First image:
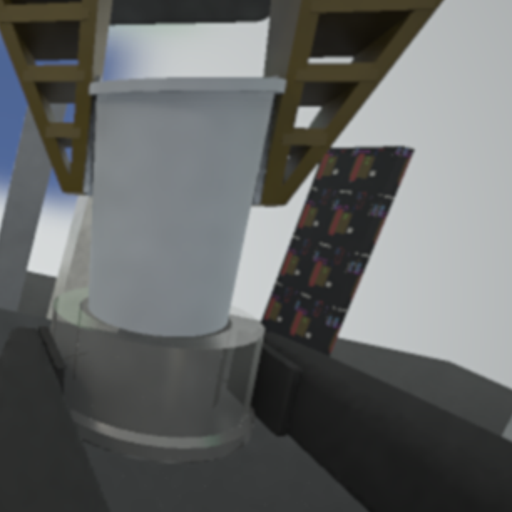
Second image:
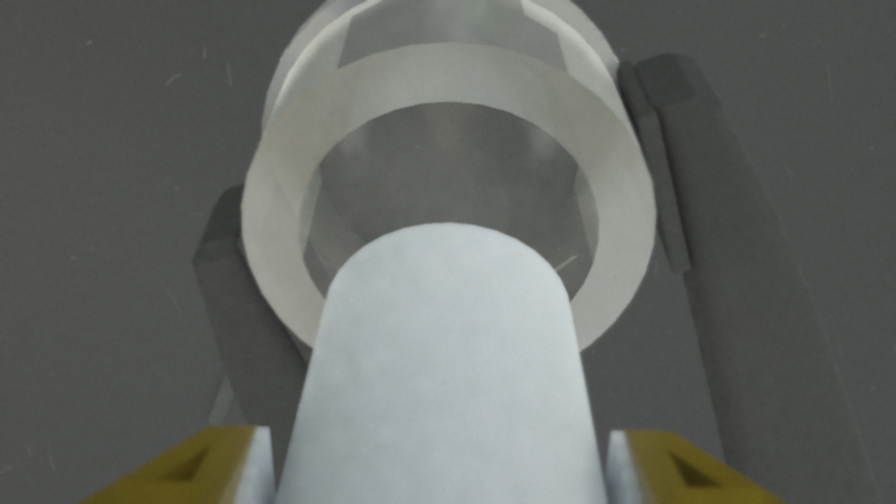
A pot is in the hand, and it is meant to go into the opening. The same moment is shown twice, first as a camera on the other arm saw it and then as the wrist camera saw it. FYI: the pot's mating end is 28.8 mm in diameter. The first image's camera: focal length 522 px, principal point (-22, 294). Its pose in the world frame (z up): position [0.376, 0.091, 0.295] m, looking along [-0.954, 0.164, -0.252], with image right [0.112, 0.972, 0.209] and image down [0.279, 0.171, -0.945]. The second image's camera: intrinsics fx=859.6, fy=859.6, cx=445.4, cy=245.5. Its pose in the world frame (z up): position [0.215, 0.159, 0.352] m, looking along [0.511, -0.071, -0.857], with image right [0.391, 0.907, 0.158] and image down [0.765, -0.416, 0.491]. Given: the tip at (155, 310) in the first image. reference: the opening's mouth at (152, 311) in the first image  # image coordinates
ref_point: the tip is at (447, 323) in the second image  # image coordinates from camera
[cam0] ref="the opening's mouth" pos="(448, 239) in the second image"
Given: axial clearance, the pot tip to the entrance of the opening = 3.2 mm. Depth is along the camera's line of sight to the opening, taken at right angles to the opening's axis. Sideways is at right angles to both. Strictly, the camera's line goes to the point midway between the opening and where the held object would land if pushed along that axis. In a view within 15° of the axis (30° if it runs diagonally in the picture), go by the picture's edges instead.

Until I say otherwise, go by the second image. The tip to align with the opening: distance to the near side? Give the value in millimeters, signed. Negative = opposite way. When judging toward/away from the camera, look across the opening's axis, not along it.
9.6
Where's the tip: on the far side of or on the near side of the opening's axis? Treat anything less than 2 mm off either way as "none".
Far side
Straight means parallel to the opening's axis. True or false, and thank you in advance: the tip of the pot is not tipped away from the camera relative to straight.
True
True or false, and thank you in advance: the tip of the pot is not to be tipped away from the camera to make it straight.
False
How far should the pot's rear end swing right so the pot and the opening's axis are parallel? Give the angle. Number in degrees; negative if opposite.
1
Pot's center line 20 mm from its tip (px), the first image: (166, 219)
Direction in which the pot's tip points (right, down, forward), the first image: [0.00, 0.95, 0.32]
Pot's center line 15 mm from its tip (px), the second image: (444, 420)
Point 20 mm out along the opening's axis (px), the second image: (448, 356)
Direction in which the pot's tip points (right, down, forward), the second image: [0.02, -0.60, 0.80]
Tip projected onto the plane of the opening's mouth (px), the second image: (447, 306)
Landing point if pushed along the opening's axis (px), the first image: (153, 324)
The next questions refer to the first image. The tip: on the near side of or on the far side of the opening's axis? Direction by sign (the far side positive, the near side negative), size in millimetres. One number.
-9.6
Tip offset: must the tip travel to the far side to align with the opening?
Yes
